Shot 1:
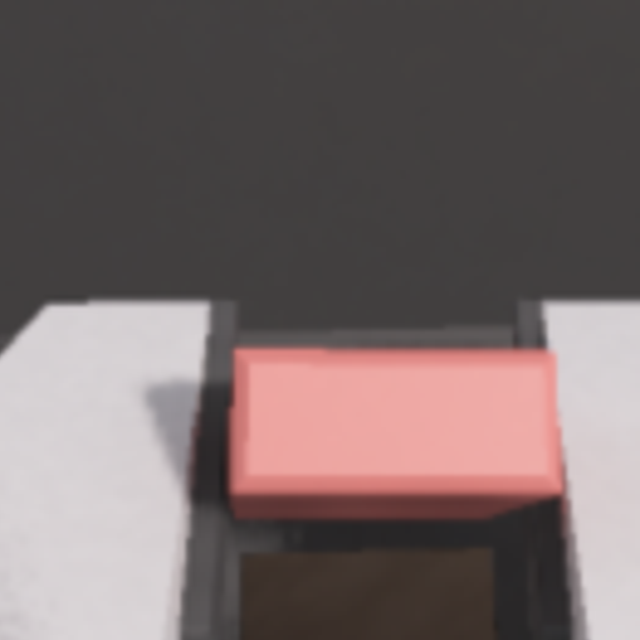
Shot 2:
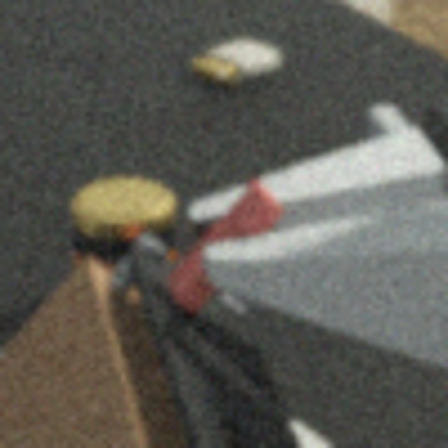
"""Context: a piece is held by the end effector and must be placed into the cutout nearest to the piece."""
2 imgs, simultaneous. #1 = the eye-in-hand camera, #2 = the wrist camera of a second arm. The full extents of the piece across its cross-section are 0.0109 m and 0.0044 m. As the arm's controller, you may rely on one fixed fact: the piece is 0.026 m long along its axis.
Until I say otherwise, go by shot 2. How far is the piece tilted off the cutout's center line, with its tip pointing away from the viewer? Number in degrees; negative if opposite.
-3
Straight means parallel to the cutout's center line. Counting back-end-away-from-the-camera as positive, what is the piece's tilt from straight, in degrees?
3 degrees
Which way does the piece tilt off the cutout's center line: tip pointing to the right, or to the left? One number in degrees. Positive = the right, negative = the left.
1
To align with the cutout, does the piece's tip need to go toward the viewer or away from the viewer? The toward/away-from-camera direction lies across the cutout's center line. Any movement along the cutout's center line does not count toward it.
Away
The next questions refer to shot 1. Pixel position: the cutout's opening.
(367, 612)
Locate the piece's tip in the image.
(358, 464)
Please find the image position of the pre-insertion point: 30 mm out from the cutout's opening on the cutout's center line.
(369, 620)
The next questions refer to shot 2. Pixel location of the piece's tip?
(179, 298)
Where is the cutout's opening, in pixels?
(194, 324)
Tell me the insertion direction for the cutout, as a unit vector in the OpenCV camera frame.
[-0.66, 0.72, 0.19]
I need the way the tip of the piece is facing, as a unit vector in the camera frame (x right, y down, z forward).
[-0.65, 0.75, 0.14]
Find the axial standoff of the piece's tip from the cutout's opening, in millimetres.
2.5
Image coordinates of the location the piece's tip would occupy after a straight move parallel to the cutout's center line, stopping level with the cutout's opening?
(171, 307)
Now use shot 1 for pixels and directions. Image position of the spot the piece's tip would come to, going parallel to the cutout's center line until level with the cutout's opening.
(358, 467)
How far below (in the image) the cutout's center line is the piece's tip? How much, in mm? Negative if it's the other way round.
-5.9
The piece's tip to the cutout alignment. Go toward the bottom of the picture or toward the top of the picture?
Down
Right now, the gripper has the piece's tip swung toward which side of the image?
Left
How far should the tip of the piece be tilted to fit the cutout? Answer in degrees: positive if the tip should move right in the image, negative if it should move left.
+3°
